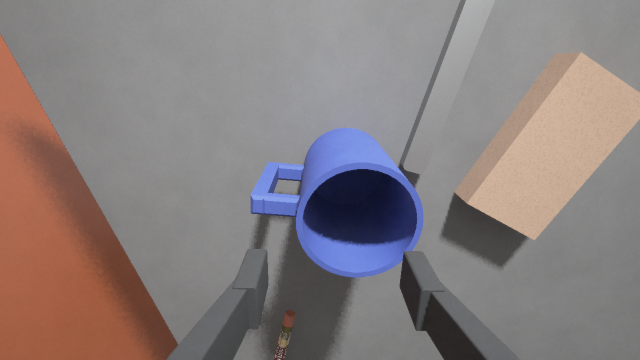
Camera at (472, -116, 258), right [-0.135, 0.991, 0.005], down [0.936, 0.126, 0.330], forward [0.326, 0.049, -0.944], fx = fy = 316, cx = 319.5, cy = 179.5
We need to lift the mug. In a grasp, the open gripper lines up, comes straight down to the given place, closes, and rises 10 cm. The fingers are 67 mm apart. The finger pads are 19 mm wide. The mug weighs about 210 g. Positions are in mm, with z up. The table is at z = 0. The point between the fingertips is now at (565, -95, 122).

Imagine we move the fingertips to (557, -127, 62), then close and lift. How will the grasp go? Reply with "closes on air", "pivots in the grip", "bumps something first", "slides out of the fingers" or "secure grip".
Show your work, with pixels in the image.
Open fingertips: (235, 199) and (335, 200)
Their height above the table: 62 mm
Way in: clear.
The fingers overlap it by 40 mm from their tips.
Width at the pads: 34 mm
Once gripped, the pads press on it about 10° from head-on.
Weight: about 210 g
Center of mass: (340, 186), 35 mm horizontally from the middle of where it's gripped
The pads can hold that.
Answer: secure grip

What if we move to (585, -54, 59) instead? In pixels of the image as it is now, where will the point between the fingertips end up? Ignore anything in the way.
(383, 246)

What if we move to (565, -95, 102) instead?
(333, 247)
